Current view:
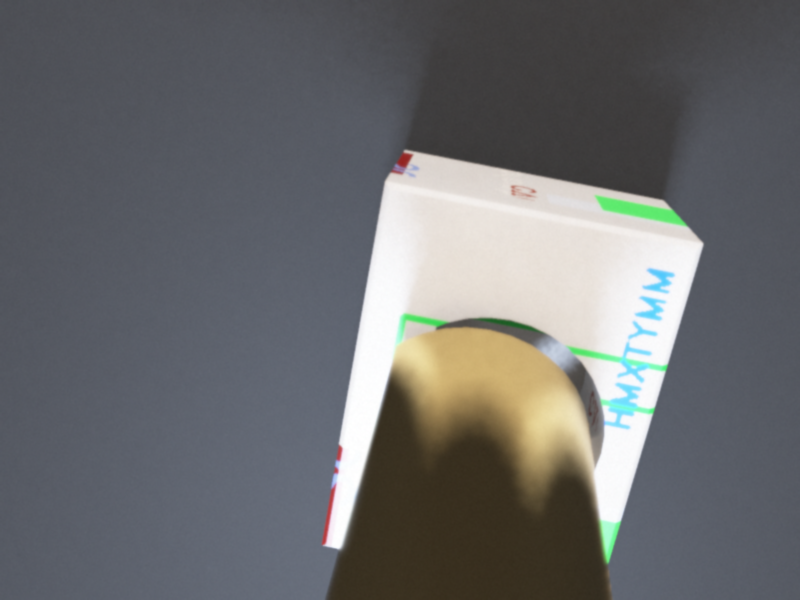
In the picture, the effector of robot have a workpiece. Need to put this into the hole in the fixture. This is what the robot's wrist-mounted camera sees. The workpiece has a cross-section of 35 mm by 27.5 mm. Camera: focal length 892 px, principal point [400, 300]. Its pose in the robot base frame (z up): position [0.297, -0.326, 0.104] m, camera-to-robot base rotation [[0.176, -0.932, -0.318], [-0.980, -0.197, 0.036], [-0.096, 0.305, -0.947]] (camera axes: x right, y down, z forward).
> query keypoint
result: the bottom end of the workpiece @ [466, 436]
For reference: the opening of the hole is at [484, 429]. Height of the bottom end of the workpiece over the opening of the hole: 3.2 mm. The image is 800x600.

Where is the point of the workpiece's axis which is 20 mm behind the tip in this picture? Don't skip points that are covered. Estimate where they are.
[457, 522]
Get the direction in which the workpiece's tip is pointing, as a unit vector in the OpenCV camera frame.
[0.12, -0.40, 0.91]
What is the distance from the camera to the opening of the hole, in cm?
13.4 cm
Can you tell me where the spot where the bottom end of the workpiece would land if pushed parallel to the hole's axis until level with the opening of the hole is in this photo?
[466, 426]
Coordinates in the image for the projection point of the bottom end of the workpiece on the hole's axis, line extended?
[484, 439]
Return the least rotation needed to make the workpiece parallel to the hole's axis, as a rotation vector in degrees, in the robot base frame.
[0, 6, 0]
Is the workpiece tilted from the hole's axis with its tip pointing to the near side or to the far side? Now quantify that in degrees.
6 degrees to the near side
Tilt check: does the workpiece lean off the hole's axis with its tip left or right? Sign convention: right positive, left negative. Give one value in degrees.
+1
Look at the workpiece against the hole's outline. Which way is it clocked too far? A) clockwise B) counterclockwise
B
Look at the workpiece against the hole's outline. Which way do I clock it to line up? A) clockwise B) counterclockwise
A
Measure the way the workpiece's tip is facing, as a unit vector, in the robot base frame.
[0.11, -0.01, -0.99]
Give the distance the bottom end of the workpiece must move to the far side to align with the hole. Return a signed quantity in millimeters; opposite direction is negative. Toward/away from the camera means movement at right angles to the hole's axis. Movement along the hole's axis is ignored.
+0.3
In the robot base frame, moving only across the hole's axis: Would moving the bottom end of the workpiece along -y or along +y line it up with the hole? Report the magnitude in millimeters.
2.7 mm -y
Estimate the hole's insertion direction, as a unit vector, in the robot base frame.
[0.00, 0.00, -1.00]
